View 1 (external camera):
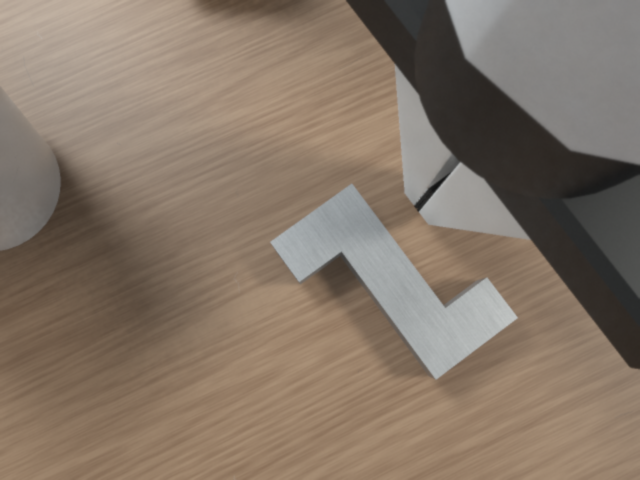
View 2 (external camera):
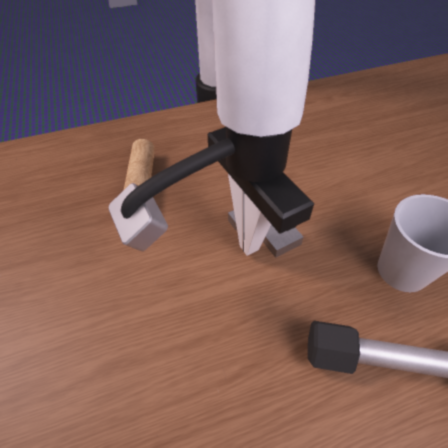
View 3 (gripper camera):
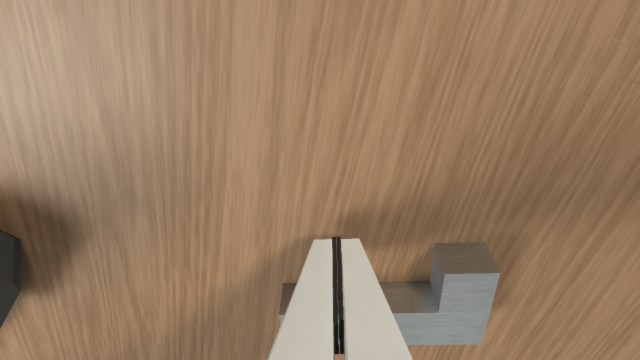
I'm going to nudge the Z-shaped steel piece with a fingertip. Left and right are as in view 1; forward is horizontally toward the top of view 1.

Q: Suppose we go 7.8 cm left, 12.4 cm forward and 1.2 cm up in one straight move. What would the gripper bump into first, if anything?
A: The dumbbell
